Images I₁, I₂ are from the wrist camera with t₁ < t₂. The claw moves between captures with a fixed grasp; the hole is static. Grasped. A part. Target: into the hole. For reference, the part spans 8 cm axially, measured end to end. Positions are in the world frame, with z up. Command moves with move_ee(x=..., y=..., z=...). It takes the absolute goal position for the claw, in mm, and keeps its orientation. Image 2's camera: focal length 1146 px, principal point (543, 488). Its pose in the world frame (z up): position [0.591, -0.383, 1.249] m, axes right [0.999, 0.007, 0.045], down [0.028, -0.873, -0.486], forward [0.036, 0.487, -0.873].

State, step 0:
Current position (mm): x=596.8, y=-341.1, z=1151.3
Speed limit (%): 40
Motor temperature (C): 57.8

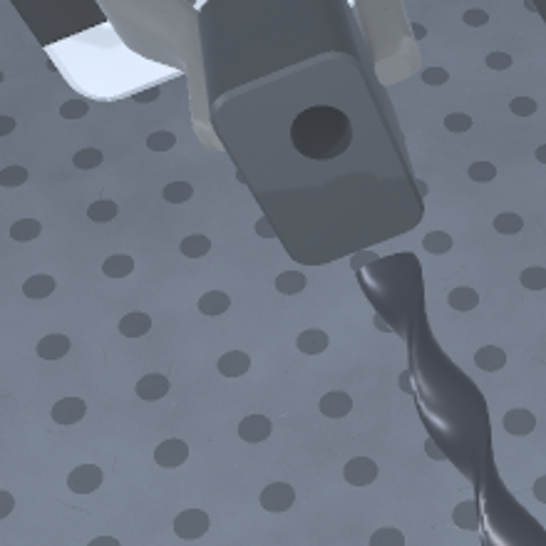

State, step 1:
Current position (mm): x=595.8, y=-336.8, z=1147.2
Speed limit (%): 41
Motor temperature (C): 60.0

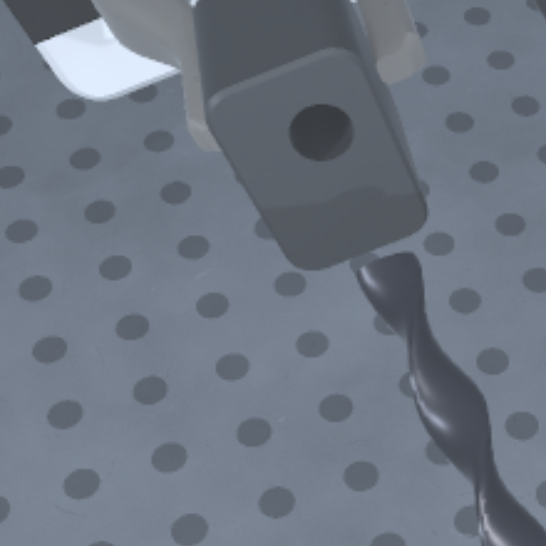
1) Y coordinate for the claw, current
-336.8 mm
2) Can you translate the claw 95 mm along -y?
move_ee(x=595.8, y=-431.8, z=1147.2)
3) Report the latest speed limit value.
41%
